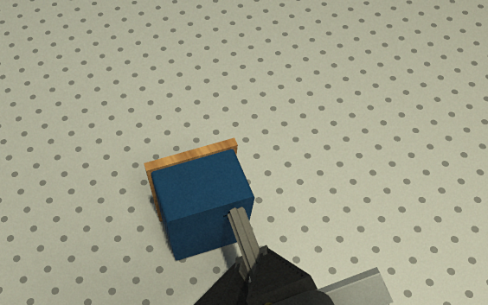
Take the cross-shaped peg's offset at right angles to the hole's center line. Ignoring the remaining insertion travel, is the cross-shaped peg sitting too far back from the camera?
No.
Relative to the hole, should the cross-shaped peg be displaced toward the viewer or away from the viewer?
Away from the viewer
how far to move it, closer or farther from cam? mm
farther, 13.2 mm
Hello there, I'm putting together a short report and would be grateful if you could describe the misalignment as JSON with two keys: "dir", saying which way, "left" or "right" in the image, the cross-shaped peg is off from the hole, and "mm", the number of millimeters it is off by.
{"dir": "right", "mm": 4.3}
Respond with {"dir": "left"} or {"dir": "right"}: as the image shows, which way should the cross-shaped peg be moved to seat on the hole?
{"dir": "left"}
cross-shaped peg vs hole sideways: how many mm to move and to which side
4.3 mm, left
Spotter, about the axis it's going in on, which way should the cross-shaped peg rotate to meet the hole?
Clockwise
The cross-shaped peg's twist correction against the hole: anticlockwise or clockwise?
The twist correction is clockwise.
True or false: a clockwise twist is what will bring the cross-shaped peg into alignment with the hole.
True
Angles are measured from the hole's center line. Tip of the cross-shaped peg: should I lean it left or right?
Left.
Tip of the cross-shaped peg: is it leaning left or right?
Right.
